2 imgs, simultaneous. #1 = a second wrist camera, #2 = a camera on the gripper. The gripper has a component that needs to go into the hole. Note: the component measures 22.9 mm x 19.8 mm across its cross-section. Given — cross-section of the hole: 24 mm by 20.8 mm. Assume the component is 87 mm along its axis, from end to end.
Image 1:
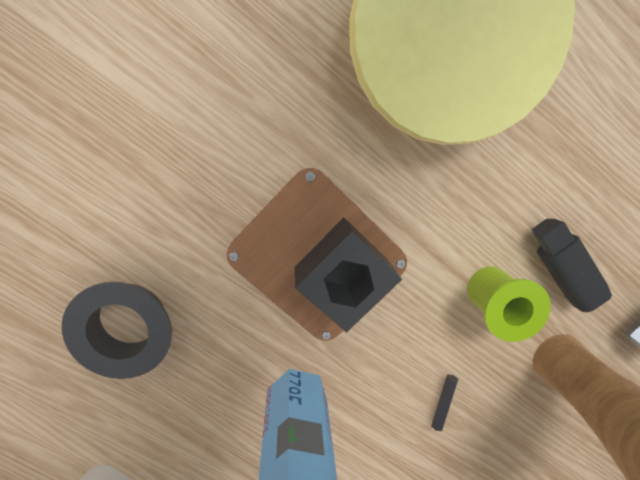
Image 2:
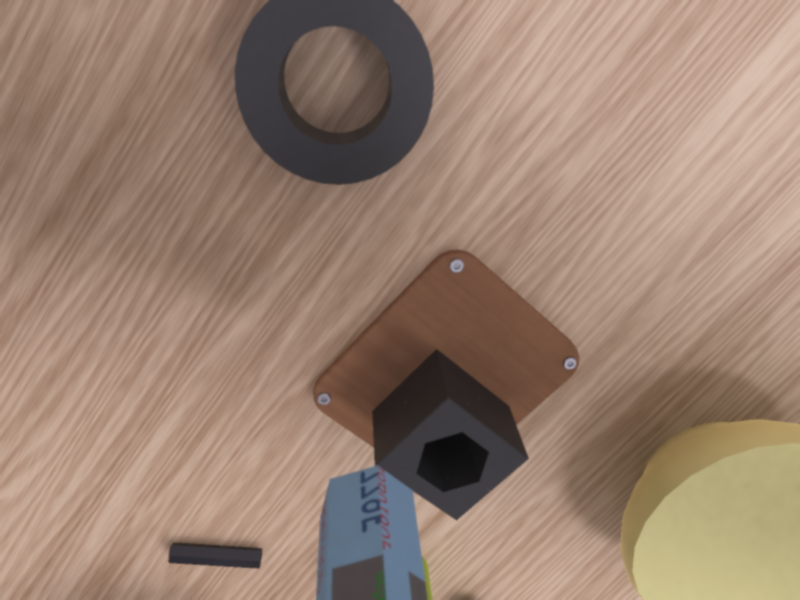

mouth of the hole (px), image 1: [349, 284]
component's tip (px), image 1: [297, 395]
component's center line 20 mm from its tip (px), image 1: [298, 432]
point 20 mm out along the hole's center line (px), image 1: [356, 302]
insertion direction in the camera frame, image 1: [-0.07, -0.27, 0.96]
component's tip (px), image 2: [366, 503]
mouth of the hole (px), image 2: [452, 462]
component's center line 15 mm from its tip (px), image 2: [368, 552]
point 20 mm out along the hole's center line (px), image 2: [462, 508]
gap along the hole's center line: 42.3 mm
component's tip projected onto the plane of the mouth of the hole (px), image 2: [363, 402]
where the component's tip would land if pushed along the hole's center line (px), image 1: [295, 338]

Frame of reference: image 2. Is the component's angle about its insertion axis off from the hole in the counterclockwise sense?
No.

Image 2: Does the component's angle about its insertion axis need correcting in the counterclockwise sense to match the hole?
Yes.

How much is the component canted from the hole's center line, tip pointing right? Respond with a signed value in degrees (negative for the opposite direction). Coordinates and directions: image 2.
-0.7

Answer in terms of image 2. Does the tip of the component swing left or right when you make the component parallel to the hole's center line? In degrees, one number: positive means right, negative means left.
0.7

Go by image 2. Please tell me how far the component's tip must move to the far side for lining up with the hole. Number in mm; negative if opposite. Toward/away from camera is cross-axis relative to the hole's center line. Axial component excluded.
26.5

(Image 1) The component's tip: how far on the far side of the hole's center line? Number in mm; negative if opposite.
22.0
